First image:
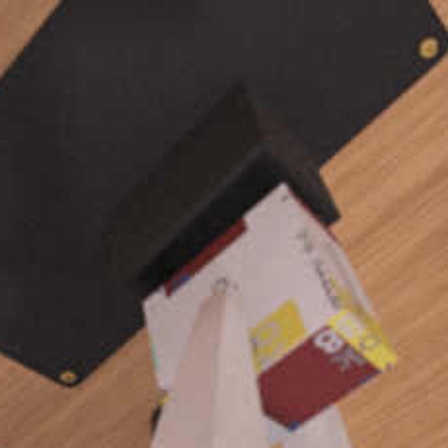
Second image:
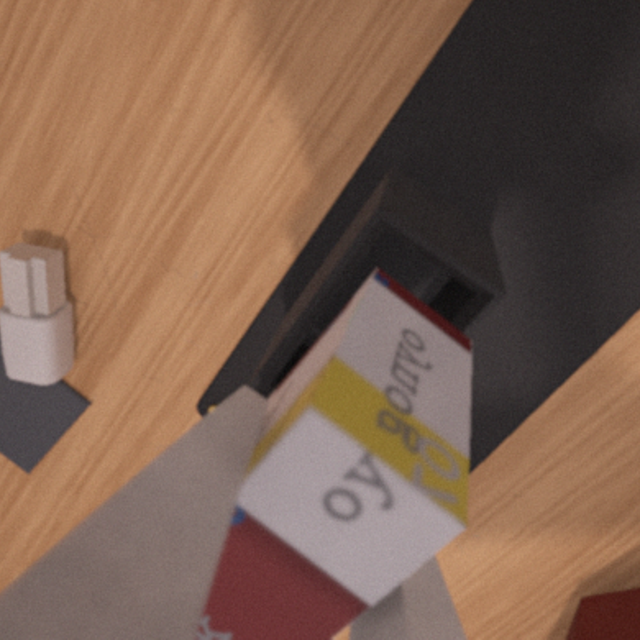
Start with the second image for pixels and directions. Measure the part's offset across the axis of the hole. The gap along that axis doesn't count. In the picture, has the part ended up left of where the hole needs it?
Yes

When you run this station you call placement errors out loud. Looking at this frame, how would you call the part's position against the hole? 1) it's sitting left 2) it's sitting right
1

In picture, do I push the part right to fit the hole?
Yes

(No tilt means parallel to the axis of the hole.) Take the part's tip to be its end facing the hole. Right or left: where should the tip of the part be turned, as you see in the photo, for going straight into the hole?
left

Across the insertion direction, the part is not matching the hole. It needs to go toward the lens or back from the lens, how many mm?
Toward the lens, 1.8 mm.

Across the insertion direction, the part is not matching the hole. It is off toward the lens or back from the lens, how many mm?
Back from the lens, 1.8 mm.

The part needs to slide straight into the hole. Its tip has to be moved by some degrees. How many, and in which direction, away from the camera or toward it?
2 degrees, toward the camera.

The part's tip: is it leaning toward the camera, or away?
away

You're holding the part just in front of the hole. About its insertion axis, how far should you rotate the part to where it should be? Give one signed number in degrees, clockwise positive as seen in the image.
-2°

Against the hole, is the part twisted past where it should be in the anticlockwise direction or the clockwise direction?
clockwise

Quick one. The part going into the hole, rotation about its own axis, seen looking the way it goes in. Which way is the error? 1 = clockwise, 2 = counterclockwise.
1
